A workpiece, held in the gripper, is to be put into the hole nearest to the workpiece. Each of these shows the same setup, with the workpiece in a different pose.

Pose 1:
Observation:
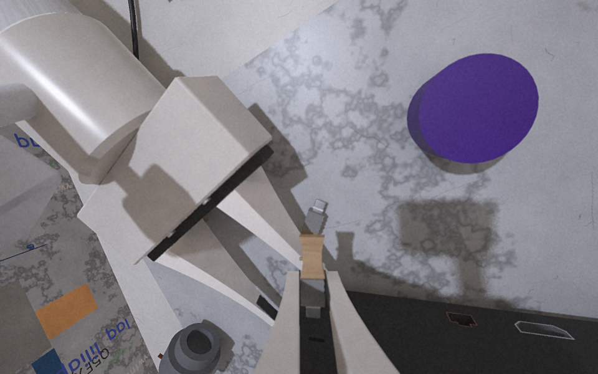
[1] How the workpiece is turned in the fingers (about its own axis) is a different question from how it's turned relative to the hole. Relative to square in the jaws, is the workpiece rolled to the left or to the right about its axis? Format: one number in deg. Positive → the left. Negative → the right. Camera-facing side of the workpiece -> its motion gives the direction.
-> 7.1
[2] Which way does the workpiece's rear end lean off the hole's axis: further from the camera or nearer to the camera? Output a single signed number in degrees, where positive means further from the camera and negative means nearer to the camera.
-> 2.6
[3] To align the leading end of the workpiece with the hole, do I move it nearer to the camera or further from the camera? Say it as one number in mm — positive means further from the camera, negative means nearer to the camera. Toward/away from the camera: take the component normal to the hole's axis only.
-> 1.0
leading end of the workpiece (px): [313, 316]
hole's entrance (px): [316, 339]
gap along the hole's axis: 13.5 mm

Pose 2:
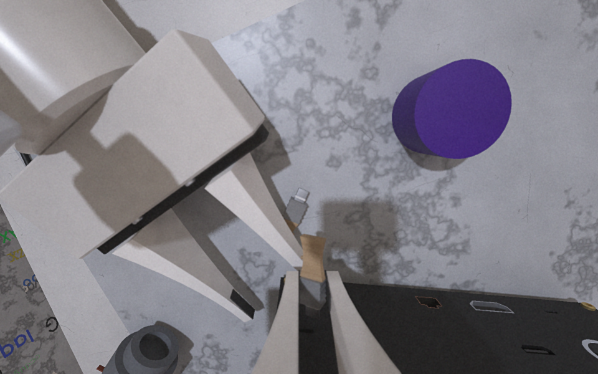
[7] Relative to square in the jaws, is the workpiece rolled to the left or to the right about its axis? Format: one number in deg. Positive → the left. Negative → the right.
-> 28.5
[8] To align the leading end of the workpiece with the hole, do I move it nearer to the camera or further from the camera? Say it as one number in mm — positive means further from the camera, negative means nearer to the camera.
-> -3.1
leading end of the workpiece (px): [312, 316]
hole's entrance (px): [305, 330]
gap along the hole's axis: 6.0 mm

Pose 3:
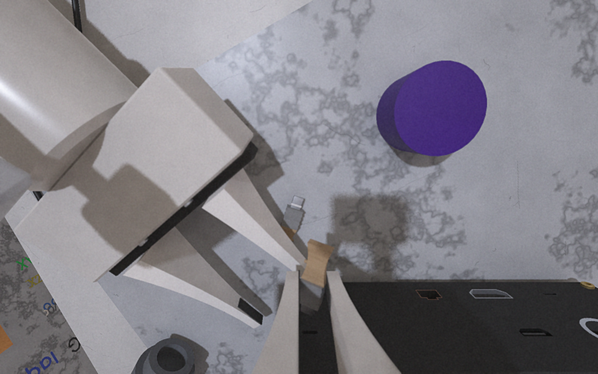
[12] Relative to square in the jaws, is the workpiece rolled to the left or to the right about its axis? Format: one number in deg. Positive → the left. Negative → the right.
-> 24.2
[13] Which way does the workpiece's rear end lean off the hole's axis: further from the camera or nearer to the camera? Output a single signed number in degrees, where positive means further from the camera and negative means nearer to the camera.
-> -10.7
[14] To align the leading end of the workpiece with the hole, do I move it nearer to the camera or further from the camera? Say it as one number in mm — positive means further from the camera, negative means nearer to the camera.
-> -0.4
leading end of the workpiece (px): [306, 312]
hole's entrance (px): [309, 332]
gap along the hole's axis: 10.8 mm

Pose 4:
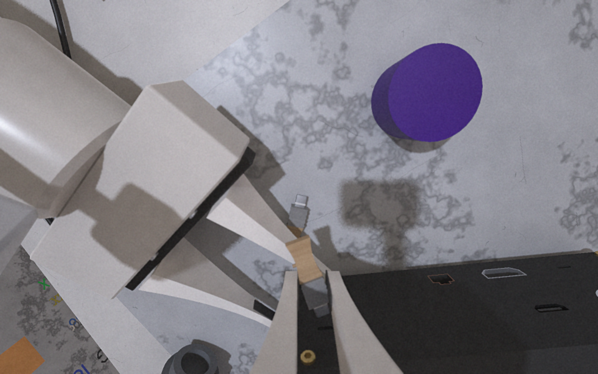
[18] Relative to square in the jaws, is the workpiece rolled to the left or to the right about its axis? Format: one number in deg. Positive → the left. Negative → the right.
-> -8.3
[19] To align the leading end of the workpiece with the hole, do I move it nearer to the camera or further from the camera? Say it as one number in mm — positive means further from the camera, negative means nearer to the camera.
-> 4.6
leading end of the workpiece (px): [323, 314]
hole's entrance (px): [325, 328]
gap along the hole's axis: 12.0 mm

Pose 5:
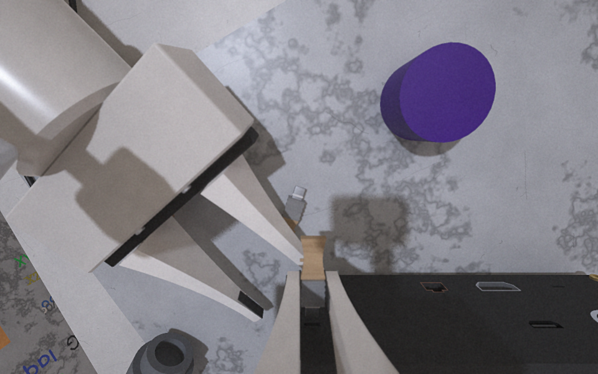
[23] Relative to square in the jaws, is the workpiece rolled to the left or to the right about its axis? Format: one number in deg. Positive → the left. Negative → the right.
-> 0.0
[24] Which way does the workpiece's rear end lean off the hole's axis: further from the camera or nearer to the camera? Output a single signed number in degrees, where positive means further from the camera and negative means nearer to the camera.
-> 0.0
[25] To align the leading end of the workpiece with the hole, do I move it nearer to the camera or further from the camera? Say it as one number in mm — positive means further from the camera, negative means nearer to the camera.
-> 0.0
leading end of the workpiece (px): [312, 316]
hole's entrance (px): [312, 324]
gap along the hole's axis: 4.4 mm

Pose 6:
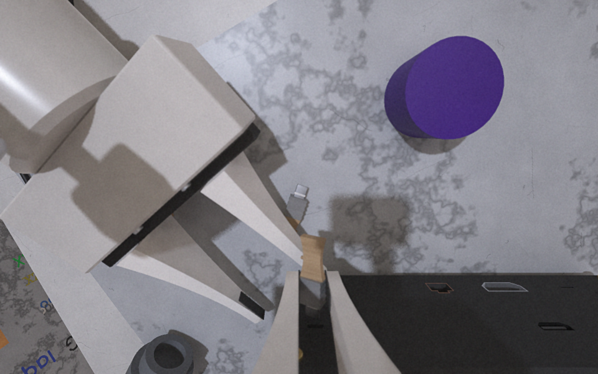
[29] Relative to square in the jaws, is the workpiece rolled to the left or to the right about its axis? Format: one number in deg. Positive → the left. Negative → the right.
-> 28.2
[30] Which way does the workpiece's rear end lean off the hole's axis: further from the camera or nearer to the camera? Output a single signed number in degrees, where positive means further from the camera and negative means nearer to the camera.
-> 0.0
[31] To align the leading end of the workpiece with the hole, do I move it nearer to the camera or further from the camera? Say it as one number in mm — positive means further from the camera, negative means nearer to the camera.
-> -3.2
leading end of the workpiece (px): [312, 316]
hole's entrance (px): [315, 326]
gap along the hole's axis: 2.7 mm

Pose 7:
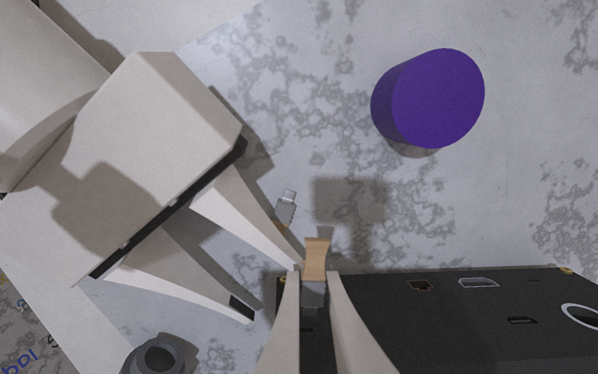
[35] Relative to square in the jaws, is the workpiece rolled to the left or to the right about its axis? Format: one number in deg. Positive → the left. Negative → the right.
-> -2.9
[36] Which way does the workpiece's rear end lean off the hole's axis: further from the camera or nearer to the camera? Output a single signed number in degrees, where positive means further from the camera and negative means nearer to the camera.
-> 0.3
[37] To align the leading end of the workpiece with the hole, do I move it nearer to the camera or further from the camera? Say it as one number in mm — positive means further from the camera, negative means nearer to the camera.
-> -0.4
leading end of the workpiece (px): [309, 315]
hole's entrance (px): [305, 330]
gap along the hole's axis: 8.4 mm

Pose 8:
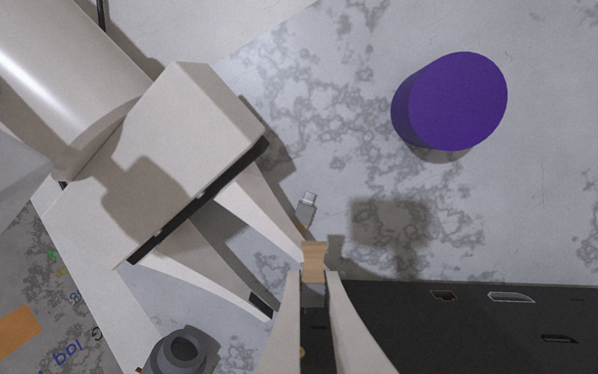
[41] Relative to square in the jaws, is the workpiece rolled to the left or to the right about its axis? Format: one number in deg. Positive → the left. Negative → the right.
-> 0.0
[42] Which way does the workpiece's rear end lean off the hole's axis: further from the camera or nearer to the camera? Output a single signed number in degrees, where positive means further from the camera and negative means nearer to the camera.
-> -9.5
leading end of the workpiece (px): [311, 313]
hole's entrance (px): [318, 327]
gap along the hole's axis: 7.8 mm
